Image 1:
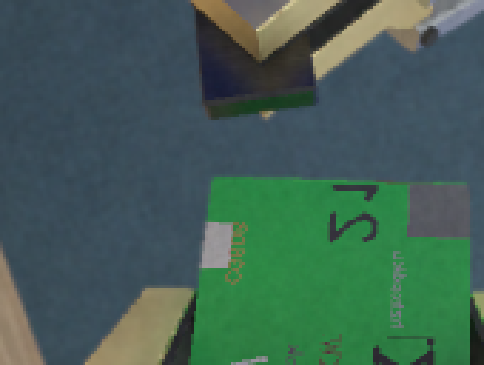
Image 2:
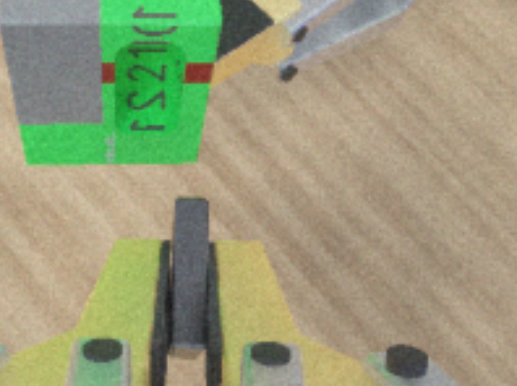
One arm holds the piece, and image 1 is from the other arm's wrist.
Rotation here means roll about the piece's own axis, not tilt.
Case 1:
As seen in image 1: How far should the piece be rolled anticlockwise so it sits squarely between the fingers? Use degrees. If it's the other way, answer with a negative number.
-3
